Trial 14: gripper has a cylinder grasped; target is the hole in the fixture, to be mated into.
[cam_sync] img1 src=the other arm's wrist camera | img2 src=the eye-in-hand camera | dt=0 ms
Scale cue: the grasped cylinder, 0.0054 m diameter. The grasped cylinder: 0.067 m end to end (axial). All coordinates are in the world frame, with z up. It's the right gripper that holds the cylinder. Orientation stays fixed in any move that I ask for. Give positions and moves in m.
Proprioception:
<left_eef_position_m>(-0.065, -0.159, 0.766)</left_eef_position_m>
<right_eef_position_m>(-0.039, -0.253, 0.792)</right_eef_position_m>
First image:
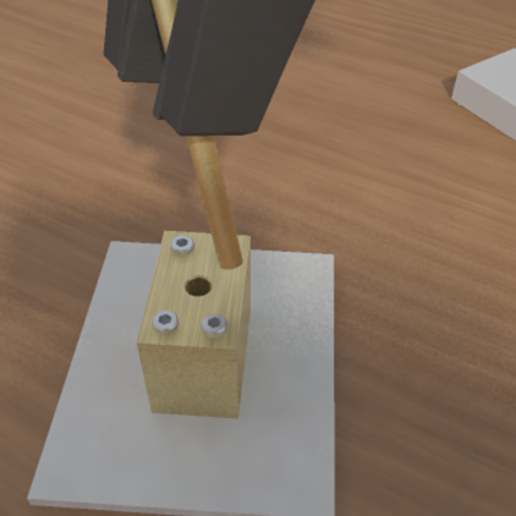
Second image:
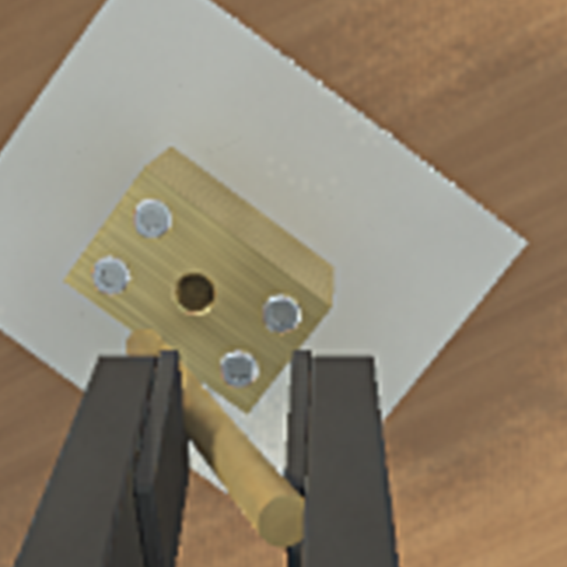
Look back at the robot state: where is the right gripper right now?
(-0.039, -0.253, 0.792)
